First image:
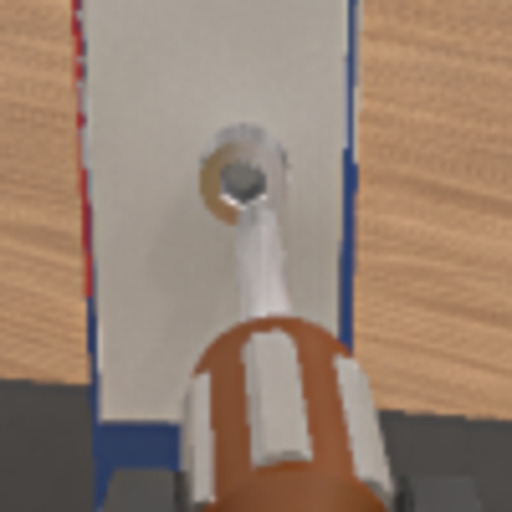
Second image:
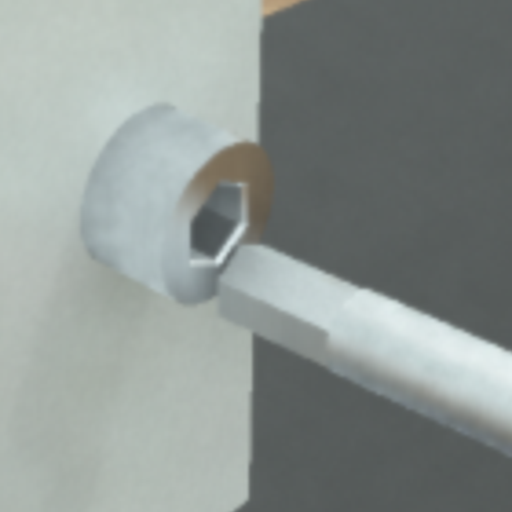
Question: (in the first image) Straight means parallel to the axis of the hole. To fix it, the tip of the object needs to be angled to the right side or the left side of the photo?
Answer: It needs to be angled to the right side.

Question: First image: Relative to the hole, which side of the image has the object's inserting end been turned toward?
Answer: Left

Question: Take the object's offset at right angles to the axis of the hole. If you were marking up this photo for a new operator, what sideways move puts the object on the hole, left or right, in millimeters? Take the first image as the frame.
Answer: Left, 2 mm

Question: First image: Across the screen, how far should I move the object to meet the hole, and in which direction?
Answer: 2 mm to the left

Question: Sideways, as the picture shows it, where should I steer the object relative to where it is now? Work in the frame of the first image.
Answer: Further left

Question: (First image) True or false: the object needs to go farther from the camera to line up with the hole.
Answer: False

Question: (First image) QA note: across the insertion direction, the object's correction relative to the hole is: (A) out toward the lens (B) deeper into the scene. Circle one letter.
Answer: A

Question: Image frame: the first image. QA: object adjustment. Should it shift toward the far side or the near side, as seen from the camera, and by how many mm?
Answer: Near side, 6 mm
